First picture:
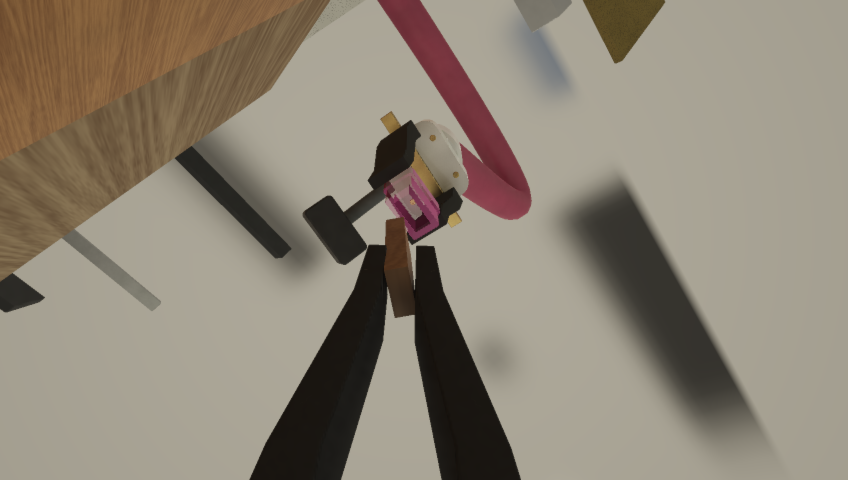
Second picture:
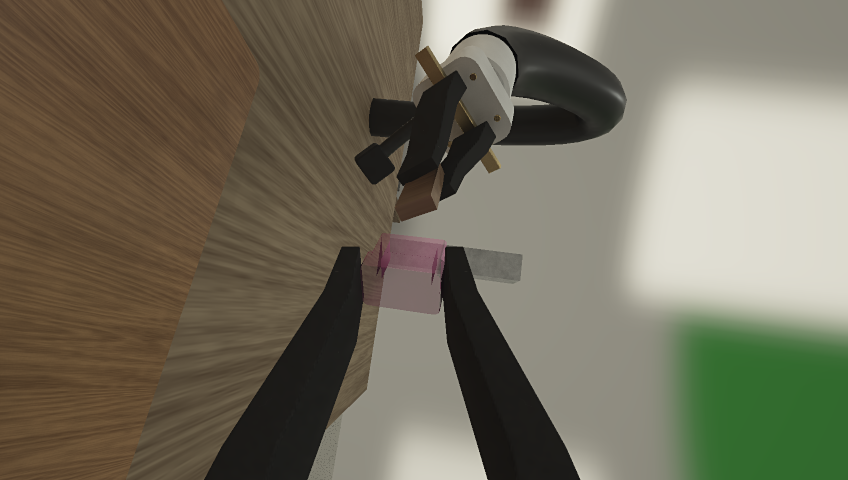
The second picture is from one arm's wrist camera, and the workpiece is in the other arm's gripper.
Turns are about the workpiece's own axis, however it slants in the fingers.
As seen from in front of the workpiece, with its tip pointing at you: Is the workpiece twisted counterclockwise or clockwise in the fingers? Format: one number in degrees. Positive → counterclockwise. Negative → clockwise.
-11
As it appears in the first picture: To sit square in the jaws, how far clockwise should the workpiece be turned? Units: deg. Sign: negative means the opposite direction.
11
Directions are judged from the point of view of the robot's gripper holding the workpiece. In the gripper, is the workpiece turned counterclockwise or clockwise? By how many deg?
Counterclockwise, 11°
